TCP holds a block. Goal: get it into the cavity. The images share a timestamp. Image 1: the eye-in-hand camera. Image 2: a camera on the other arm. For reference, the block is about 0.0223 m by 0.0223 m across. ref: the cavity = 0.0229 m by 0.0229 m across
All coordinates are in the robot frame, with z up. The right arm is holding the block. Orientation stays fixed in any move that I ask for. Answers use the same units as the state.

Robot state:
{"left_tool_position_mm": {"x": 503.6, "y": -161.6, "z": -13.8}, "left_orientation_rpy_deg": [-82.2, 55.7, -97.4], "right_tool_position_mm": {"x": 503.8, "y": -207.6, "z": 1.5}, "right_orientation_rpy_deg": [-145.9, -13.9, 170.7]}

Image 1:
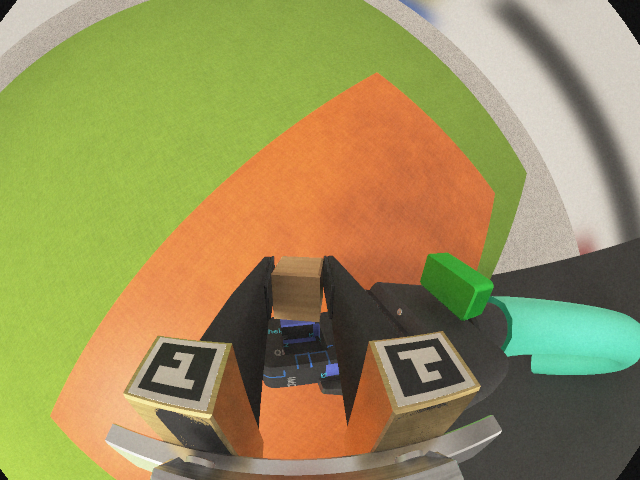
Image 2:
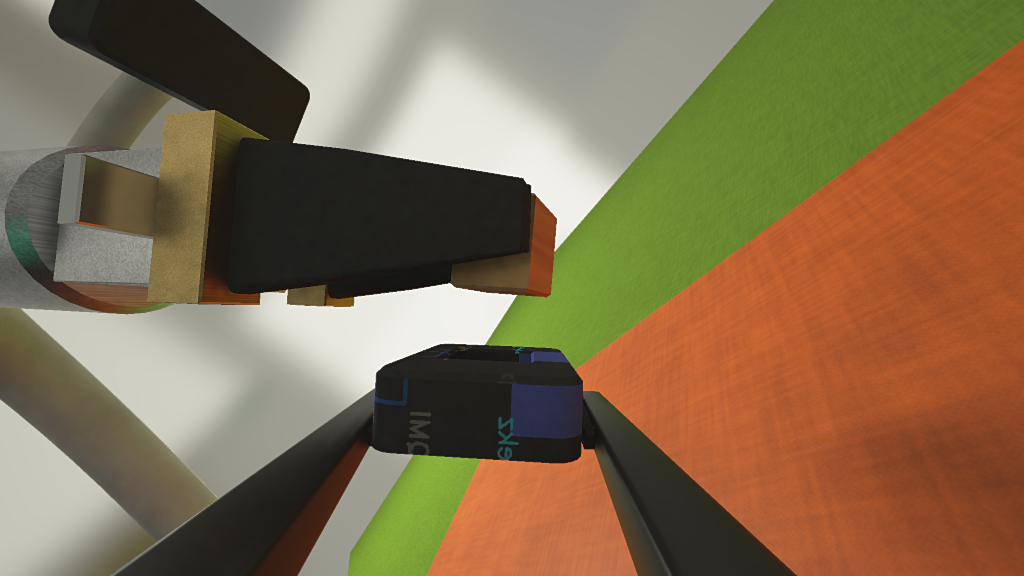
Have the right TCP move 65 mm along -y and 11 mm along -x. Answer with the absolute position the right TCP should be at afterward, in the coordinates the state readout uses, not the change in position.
{"x": 492.8, "y": -272.6, "z": 1.5}
